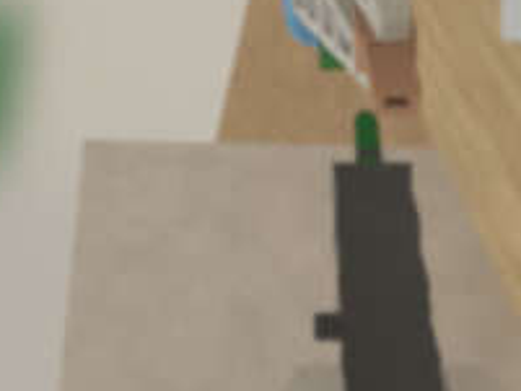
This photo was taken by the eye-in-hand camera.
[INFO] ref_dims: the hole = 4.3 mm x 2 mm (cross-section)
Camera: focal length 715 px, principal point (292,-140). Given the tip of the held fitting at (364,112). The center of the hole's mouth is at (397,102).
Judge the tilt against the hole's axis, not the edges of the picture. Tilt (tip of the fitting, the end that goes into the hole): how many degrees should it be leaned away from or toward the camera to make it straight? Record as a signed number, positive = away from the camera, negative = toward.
11°
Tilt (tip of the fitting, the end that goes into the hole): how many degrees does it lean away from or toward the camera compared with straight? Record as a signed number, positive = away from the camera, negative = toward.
-11°
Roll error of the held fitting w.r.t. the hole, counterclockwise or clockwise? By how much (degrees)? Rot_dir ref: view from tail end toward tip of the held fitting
Can't tell exactly from this view: somewhere between 17° clockwise and 14° counterclockwise. I'd look again from closer, or from another side.
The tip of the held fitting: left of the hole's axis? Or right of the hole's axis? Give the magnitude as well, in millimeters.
left, 5.4 mm
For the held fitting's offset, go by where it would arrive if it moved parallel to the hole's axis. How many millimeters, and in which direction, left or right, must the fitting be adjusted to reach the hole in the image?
5.4 mm, right
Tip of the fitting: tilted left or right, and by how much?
Right by 2°
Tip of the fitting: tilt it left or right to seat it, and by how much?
Left by 2°
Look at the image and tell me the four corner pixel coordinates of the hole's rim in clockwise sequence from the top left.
(384,97), (410,97), (410,107), (384,107)
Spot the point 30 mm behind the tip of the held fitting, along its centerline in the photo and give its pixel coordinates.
(383,315)
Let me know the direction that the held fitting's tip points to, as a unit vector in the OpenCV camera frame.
[0.01, -0.53, 0.85]
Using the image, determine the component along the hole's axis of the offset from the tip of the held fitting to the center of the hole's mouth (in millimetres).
3.5 mm
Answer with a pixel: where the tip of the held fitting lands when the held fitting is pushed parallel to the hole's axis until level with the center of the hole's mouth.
(362,97)
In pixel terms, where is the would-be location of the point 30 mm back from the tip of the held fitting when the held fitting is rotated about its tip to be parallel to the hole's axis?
(388,283)
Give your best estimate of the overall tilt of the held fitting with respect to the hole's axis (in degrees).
12°
